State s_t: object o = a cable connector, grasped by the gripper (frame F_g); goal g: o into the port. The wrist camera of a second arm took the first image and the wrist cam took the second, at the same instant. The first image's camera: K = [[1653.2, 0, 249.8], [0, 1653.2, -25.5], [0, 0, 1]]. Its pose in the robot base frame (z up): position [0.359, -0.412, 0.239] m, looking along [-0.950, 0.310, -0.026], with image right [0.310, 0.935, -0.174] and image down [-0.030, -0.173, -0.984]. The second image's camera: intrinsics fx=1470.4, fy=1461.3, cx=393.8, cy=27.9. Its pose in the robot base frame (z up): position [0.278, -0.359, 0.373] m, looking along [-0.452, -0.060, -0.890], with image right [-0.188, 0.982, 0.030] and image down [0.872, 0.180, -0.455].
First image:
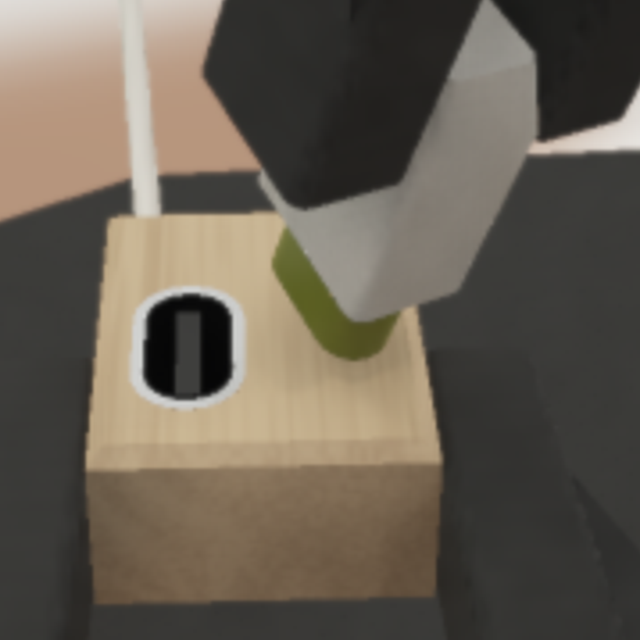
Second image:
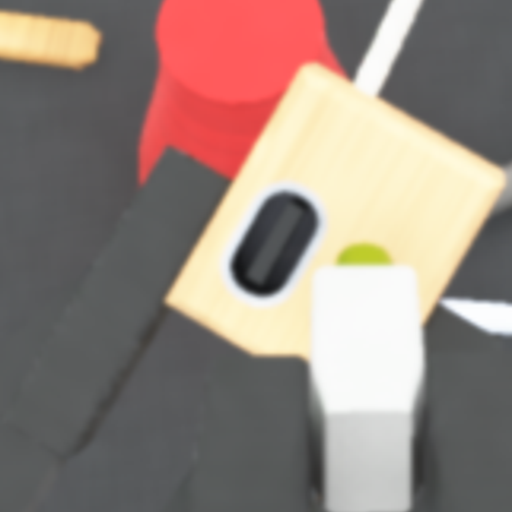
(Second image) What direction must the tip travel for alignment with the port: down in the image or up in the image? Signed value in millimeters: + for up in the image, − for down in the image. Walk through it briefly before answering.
Tip at [363, 291], port at [274, 244]
Gap along the axis ≈ 3.5 mm
Pushed straight in, it lands at [366, 285]
Its miss has a component of 40.6 px down in the image
Scale that way ≈ 8.39 px/mm
Offset = 40.6 / 8.39 = 4.8 mm
So: +4.8
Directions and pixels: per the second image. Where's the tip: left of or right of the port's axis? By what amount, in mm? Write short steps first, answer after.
Tip at [363, 291], port at [274, 244]
Gap along the axis ≈ 3.5 mm
Pushed straight in, it lands at [366, 285]
Its miss has a component of 91.9 px right
Scale that way ≈ 8.4 px/mm
Offset = 91.9 / 8.4 = 10.9 mm
So: right, 10.9 mm
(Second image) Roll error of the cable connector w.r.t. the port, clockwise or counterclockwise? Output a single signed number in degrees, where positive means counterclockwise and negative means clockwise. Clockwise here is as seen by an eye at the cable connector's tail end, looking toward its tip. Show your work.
Across its tip, its midline runs from [334, 291] to [393, 290]
Matched to the port, that would run from [337, 278] to [389, 303]
So it's rolled about 30° counterclockwise
So: +30
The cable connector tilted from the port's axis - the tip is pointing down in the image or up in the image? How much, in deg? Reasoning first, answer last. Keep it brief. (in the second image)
Tip at [363, 291]
30 mm back along its center line: [367, 442]
If it were straight, that would be at [338, 347]
The difference has a component of 99.0 px down in the image
At about 10.35 px/mm, that's 99.0 / 10.35 = 9.6 mm
Its tail end leans asin(9.6 / 30) = 19° that way, so its tip points up in the image
So: up, 19 degrees
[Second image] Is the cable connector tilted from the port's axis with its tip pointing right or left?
left
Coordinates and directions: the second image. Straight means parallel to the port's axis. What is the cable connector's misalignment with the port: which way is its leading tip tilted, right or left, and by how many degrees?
Left, 5 degrees
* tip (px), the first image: [328, 299]
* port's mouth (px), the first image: [188, 345]
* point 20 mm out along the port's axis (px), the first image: [181, 146]
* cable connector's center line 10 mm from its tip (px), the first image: [361, 223]
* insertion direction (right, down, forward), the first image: [0.01, 0.89, 0.46]
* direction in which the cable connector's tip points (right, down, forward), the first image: [-0.23, 0.73, 0.64]
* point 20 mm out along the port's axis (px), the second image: [247, 272]
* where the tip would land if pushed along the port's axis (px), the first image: [328, 332]
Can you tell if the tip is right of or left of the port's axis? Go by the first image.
right
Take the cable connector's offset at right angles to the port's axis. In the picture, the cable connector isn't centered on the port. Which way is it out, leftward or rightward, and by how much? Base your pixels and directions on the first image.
Rightward, 11.9 mm
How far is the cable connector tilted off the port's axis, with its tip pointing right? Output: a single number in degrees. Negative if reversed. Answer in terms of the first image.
-14
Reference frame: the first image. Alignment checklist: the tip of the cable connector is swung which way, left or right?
left
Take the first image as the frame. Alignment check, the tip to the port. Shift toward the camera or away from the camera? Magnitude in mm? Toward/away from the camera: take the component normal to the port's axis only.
toward, 1.5 mm
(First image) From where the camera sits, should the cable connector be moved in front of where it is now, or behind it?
in front
